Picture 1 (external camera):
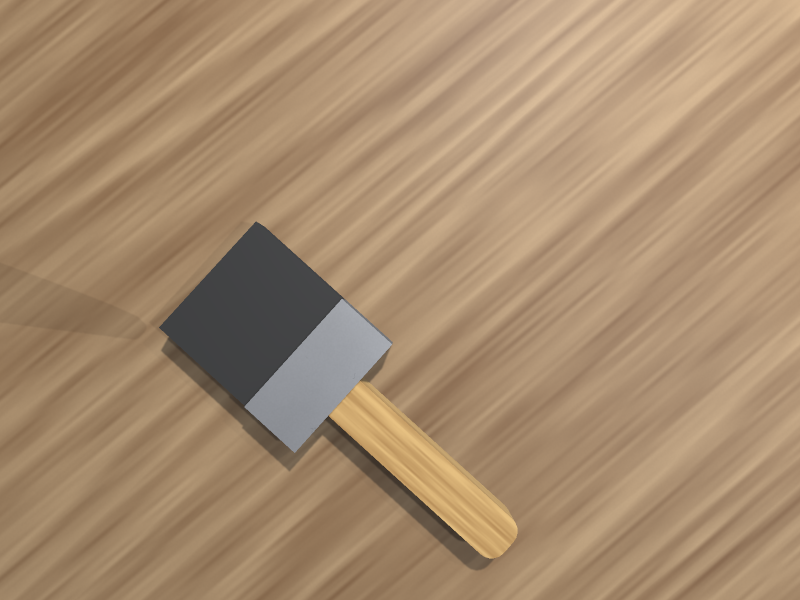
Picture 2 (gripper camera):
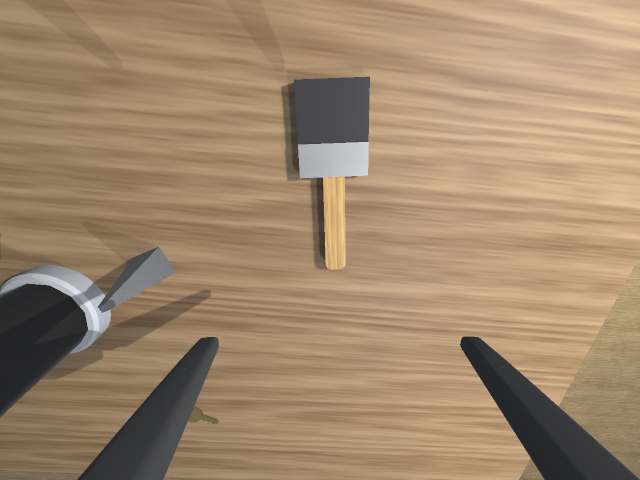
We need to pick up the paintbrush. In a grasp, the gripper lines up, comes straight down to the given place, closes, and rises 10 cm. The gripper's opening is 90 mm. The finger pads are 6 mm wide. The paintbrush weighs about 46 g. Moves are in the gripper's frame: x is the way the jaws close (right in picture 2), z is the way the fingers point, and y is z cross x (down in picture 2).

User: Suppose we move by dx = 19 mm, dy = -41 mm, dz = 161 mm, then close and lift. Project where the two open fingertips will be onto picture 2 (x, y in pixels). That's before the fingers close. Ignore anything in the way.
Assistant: [295, 170] and [402, 171]

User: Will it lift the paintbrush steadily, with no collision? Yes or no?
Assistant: Yes

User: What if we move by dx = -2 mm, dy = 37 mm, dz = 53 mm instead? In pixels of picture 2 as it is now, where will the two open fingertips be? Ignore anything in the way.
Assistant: [251, 330] and [404, 330]

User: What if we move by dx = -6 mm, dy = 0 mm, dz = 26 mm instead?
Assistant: [223, 302] and [421, 302]

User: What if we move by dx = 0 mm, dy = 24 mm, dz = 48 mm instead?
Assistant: [250, 318] and [412, 318]

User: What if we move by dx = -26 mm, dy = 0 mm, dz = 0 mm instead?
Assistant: [146, 342] and [391, 341]

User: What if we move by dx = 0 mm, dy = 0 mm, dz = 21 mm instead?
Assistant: [233, 308] and [437, 308]

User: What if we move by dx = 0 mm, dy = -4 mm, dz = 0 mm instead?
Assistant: [217, 334] and [462, 334]
